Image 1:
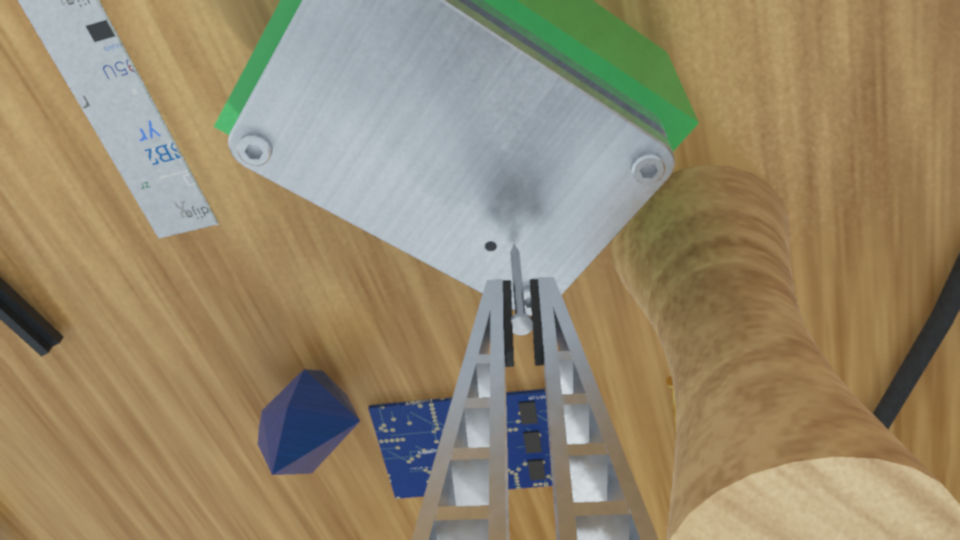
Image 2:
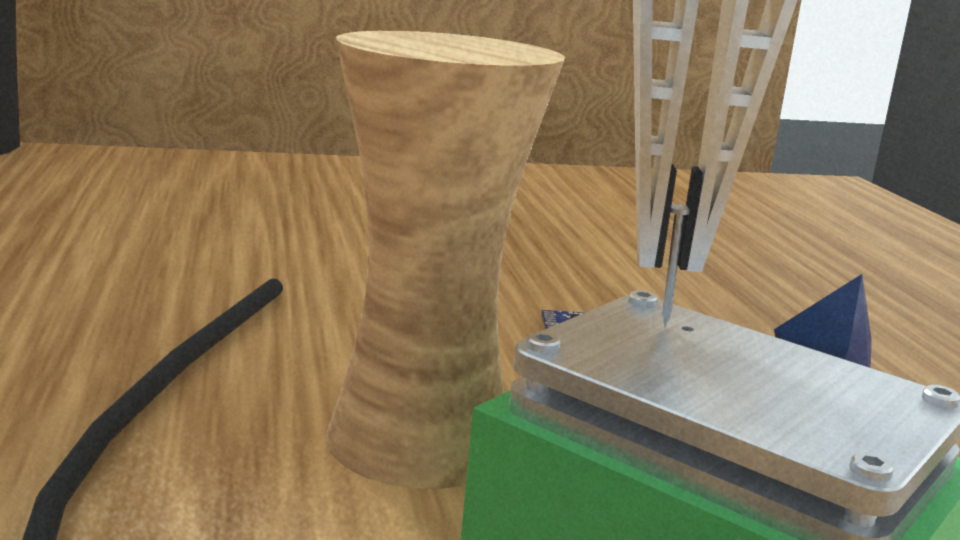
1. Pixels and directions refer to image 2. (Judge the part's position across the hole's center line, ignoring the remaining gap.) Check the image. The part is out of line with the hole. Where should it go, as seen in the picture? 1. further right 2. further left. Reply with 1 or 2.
1

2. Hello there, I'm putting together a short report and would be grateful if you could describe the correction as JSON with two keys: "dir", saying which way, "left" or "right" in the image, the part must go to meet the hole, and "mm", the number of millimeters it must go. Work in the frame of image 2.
{"dir": "right", "mm": 4.8}

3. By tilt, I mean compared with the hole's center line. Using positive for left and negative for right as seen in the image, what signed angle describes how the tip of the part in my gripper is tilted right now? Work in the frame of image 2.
-1.6°

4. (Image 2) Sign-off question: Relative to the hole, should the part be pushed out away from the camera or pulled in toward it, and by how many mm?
Out away from the camera, 1.3 mm
